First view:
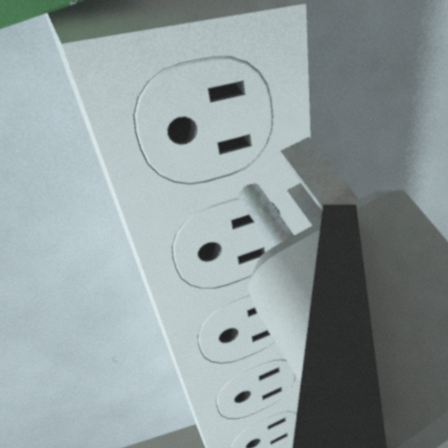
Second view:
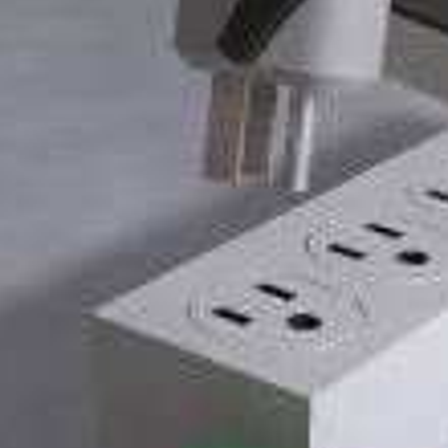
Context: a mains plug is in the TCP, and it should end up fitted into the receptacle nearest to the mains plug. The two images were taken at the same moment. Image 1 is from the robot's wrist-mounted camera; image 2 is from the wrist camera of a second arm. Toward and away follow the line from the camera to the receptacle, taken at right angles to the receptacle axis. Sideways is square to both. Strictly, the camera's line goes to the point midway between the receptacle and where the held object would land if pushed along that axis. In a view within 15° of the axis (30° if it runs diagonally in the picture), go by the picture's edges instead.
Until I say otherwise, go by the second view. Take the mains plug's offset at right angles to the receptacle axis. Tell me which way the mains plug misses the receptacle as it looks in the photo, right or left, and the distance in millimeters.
Left, 2.8 millimeters

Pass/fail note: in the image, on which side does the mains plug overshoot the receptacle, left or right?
Left

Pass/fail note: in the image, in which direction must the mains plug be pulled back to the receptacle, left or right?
Right

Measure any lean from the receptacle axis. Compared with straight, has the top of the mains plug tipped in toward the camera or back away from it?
It has tipped 16 degrees back away from the camera.

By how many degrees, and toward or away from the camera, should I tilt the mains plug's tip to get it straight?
16 degrees, away from the camera.

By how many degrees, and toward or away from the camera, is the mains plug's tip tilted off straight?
16 degrees, toward the camera.

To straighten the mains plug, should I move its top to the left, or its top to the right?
Top to the left

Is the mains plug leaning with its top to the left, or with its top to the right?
Top to the right

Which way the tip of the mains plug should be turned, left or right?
It should be turned to the right.

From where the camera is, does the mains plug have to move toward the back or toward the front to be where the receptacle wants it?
front

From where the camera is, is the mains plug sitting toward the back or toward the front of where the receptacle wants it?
back

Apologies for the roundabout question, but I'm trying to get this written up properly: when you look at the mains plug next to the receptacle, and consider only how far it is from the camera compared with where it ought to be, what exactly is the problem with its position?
It's too far from the camera
